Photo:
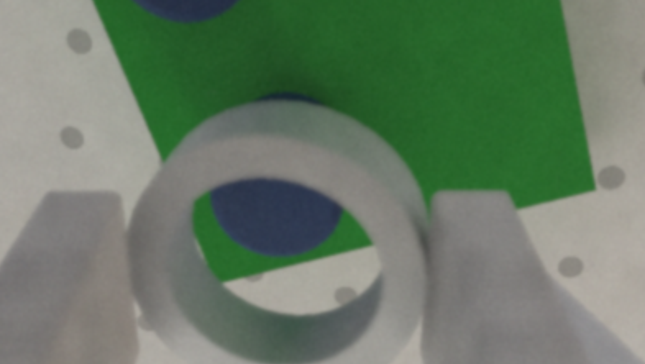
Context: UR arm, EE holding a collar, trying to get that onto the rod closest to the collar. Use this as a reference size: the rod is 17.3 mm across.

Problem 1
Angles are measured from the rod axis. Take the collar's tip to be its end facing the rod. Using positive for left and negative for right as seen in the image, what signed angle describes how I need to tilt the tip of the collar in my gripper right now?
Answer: 5.4°

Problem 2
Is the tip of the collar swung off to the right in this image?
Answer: Yes.

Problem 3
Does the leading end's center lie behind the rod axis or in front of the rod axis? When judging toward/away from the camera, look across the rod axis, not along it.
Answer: In front

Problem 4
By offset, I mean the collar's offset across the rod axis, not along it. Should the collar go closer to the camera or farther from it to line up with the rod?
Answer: Farther

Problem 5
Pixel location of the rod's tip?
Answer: (275, 204)

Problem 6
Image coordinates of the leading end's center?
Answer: (289, 231)

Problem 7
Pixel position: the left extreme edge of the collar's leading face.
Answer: (156, 199)

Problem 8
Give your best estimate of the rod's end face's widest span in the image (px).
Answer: 113

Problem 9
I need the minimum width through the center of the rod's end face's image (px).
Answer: 100

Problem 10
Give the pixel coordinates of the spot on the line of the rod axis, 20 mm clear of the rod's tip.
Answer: (257, 289)

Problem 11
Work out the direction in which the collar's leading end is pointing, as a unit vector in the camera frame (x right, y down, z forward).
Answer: [0.16, -0.45, 0.88]

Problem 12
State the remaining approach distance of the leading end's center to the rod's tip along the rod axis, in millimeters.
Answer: 20 mm

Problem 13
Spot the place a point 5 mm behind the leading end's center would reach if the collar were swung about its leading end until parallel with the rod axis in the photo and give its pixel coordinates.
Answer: (285, 256)

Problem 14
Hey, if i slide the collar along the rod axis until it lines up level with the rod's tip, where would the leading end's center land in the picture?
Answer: (302, 150)
